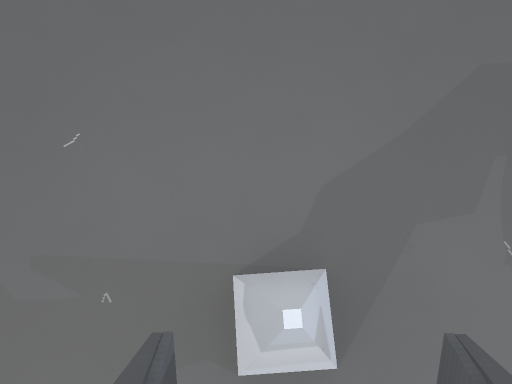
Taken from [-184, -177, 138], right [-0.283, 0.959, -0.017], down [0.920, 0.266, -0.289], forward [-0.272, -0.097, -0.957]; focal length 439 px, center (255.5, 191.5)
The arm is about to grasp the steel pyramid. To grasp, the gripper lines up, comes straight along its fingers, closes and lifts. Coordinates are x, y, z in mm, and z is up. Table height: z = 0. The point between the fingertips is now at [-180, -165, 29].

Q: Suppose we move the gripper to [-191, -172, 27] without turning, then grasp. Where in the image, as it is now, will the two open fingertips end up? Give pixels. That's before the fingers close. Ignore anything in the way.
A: [167, 302] and [416, 304]

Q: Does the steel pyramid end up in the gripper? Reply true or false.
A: true
